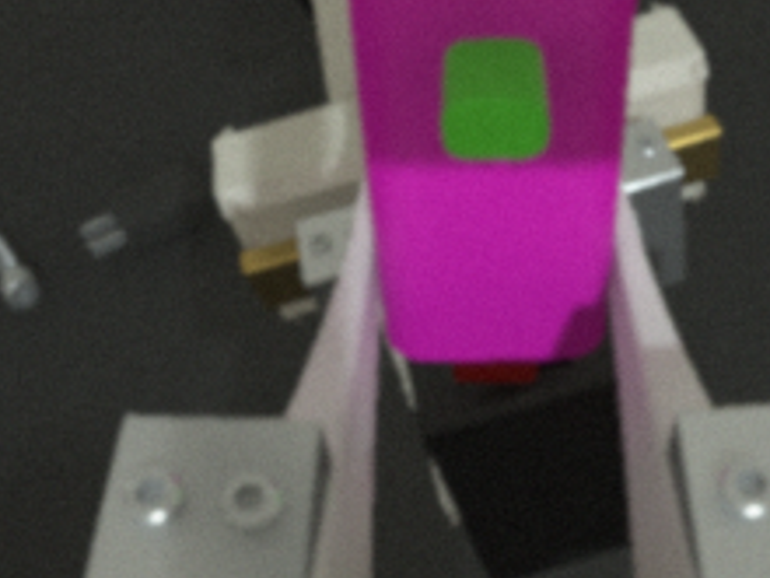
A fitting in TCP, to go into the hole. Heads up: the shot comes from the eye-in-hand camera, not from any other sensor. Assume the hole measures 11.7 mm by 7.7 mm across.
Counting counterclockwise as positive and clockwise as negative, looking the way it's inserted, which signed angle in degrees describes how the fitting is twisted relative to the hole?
-12°
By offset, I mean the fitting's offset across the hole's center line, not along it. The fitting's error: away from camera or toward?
Toward the camera.
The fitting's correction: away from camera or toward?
Away from the camera.
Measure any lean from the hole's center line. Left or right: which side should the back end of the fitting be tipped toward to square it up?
Left
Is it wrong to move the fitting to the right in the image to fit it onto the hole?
No
